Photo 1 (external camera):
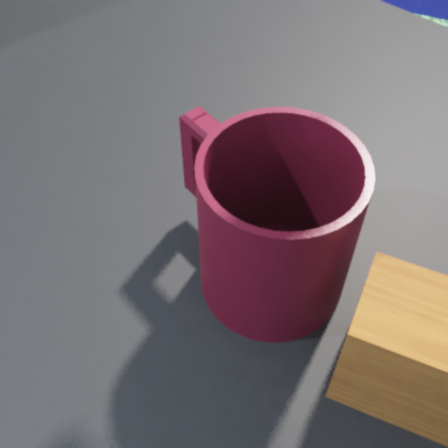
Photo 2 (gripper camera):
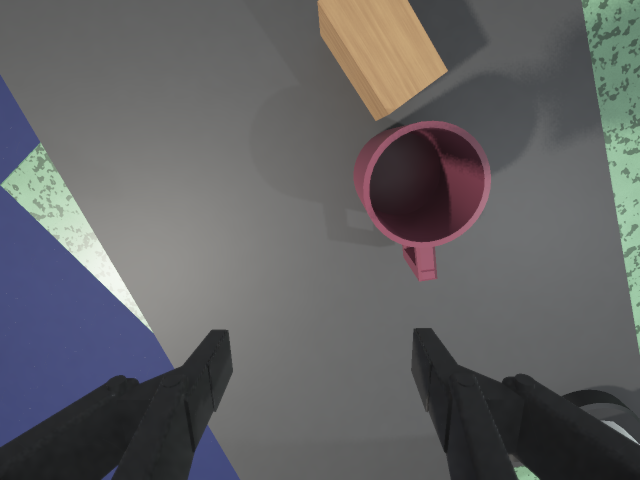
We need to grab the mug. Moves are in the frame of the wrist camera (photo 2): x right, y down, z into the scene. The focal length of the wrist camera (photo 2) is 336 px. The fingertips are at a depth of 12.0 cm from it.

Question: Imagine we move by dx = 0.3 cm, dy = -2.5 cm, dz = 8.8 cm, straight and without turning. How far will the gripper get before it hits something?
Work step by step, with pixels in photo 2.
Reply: Path of the gripper's tip: [320, 350] to [324, 263]
Height above the table: 17.2 cm to 8.1 cm
Nothing is in the way.
Answer: All the way
